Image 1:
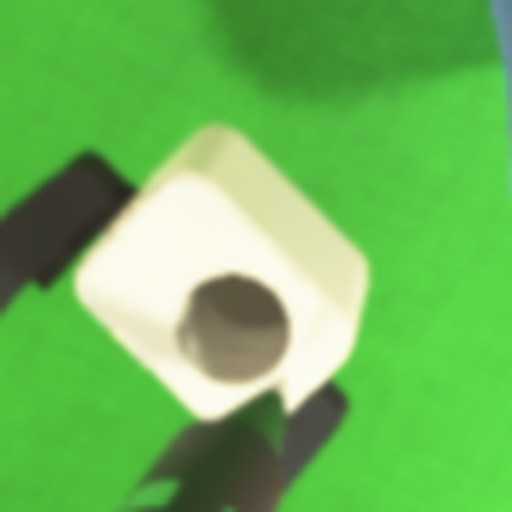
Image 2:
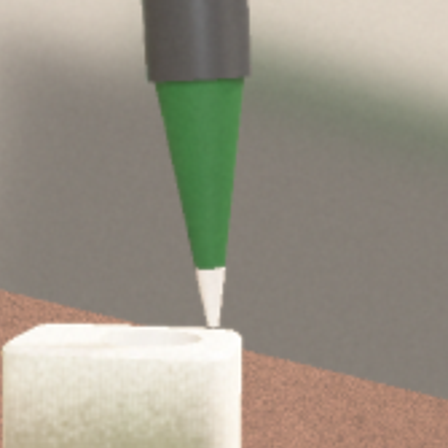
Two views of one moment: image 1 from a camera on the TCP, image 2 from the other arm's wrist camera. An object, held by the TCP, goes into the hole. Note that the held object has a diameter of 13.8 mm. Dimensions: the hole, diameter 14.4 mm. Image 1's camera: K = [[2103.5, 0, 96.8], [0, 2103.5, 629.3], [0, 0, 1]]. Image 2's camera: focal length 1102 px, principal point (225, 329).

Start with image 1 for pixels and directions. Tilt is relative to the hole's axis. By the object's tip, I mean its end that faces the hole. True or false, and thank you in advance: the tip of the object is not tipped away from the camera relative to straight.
True
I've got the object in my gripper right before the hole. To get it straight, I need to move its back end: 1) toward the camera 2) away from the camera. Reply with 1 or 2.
1
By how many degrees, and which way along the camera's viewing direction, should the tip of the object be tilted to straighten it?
3° away from the camera
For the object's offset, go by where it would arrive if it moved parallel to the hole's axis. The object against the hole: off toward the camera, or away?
away
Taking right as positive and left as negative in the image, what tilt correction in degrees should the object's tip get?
-5°
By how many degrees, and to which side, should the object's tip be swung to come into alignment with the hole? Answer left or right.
5 degrees, left
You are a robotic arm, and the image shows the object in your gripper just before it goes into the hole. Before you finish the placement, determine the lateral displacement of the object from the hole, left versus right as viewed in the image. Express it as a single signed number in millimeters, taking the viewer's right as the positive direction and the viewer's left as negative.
+8.1 mm
